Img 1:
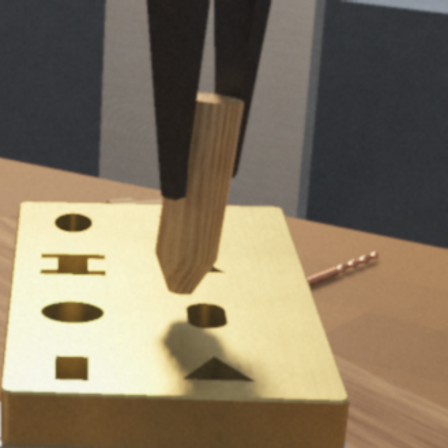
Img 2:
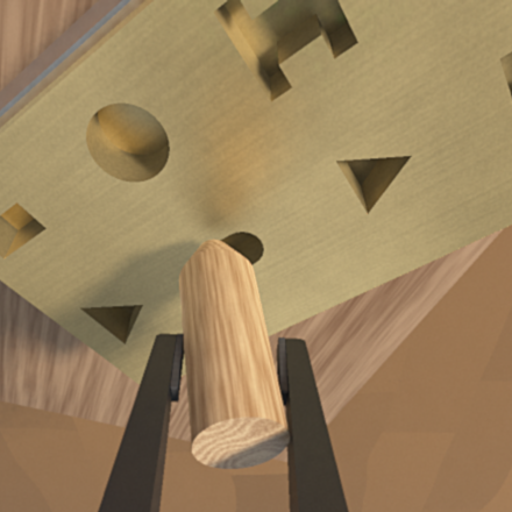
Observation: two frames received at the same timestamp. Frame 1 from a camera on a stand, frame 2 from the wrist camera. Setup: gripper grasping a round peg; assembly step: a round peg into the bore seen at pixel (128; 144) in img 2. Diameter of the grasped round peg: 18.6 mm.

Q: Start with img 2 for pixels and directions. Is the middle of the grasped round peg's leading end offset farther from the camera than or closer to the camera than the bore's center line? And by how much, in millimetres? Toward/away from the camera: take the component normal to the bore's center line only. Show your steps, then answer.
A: Img 2: tip at (212, 251), bore at (128, 144)
Img 1: tip at (179, 292), bore at (72, 312)
Let g be the gap along the axis, d the offset away from img 2's camera, and s the offset to the right in img 2
s ≈ 24.6 mm
In img 2 it looks 16.2 mm out along the axis: 0.49 g + 0.86 d - 0.16 s = 16.2
In img 1 it looks 6.9 mm out along the axis: 0.93 g - 0.27 d + 0.24 s = 6.9
Solving: g = 6.8 mm, d = 19.6 mm
So: 19.6 mm farther
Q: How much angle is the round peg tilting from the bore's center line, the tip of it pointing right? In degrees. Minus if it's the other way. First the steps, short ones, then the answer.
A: Tip at (212, 251)
50 mm back along its center line: (236, 410)
If it were straight, that would be at (200, 408)
The difference has a component of 35.7 px right
At about 5.02 px/mm, that's 35.7 / 5.02 = 7.1 mm
Its back end leans asin(7.1 / 50) = 8° that way, so its tip points left
So: -8
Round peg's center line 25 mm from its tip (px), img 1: (193, 209)
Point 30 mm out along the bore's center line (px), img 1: (75, 216)
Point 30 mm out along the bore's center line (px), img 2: (104, 219)
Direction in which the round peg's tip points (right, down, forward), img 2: [-0.13, -0.75, 0.65]
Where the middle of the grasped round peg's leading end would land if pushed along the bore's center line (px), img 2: (213, 235)
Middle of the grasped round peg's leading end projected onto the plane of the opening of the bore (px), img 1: (178, 313)
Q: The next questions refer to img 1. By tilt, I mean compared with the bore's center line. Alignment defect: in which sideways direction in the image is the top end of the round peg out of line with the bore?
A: Right
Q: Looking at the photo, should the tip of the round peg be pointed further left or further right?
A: It should be pointed further right.
